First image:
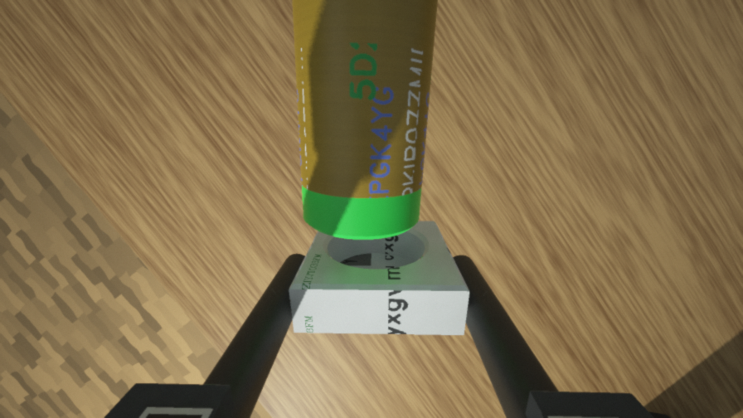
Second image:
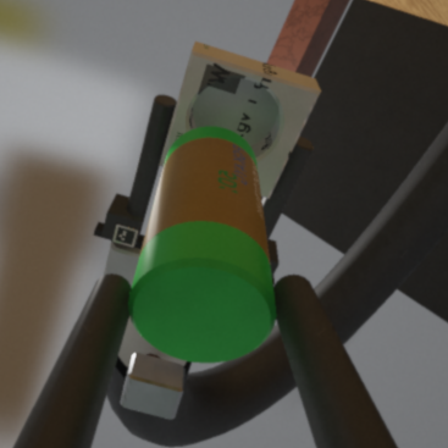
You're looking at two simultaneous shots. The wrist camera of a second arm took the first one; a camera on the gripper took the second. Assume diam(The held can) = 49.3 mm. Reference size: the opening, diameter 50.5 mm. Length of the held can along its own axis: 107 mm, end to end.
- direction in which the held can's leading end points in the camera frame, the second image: [0.10, -0.54, 0.84]
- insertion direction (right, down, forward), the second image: [0.14, -0.55, 0.83]
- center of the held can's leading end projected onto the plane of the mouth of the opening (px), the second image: x=212, y=150
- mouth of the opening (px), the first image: x=375, y=241
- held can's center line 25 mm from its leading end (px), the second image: x=208, y=191
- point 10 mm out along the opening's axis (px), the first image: x=375, y=223
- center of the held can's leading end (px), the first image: x=361, y=217
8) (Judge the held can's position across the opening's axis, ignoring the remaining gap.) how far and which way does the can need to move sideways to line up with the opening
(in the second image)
10 mm right
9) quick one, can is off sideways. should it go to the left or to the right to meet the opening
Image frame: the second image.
to the right
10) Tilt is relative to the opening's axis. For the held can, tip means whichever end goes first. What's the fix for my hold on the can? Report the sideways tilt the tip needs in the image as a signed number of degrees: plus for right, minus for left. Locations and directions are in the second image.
2°
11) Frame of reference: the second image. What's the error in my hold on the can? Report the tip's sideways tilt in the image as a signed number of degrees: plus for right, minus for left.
-2°
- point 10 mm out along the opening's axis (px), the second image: x=233, y=131
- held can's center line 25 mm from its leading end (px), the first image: x=362, y=160
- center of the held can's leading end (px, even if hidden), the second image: x=210, y=167
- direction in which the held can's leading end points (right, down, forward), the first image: [-0.03, 0.95, 0.31]
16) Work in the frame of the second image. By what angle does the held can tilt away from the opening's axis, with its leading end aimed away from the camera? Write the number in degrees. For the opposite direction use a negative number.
1
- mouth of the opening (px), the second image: x=233, y=124
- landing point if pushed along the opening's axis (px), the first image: x=362, y=259
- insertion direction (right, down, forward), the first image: [0.00, 0.94, 0.33]
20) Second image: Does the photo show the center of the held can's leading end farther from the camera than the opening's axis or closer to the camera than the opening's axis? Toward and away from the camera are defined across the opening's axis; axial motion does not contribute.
farther
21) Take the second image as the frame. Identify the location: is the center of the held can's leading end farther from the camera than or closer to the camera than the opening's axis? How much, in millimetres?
17 mm farther
